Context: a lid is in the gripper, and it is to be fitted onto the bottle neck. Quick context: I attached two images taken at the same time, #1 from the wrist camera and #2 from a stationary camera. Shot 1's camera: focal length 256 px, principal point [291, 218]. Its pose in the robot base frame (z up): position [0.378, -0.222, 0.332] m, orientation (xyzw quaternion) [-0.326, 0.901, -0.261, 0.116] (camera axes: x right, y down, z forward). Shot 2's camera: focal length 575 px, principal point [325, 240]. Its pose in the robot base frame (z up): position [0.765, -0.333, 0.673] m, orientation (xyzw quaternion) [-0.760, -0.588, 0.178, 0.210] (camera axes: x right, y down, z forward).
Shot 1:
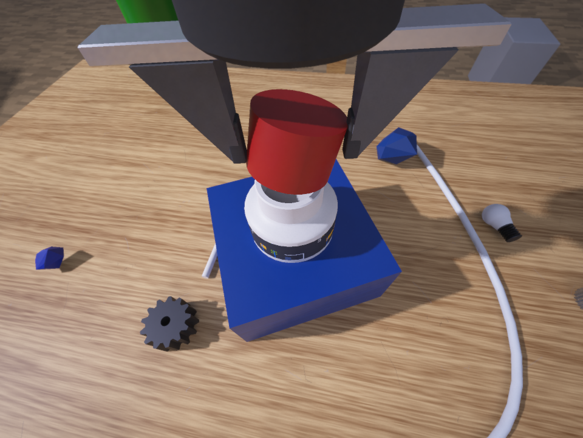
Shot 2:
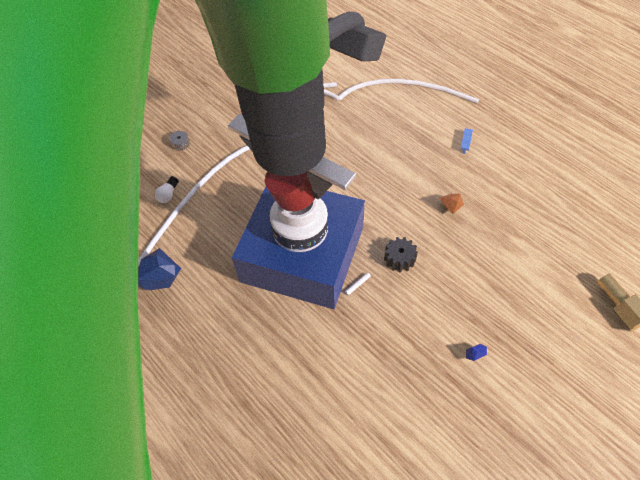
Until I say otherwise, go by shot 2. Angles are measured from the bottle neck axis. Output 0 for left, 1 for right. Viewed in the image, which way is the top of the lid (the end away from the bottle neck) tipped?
0
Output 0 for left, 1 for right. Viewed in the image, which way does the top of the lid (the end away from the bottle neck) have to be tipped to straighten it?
1
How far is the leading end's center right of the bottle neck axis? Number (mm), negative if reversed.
1
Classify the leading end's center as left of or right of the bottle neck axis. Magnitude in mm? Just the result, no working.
1 mm right
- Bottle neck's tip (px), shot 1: [289, 180]
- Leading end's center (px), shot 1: [288, 166]
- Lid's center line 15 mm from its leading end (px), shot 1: [294, 139]
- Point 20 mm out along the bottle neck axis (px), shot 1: [287, 151]
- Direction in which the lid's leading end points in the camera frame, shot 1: [-0.19, 0.68, 0.71]
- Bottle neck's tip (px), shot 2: [297, 201]
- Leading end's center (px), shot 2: [297, 192]
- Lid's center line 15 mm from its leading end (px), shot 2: [291, 183]
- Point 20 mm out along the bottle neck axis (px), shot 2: [295, 189]
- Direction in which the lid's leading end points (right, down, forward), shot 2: [0.31, 0.49, 0.82]
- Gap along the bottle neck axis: 12 mm
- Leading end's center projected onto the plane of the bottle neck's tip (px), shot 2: [298, 200]
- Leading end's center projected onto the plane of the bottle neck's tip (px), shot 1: [289, 182]
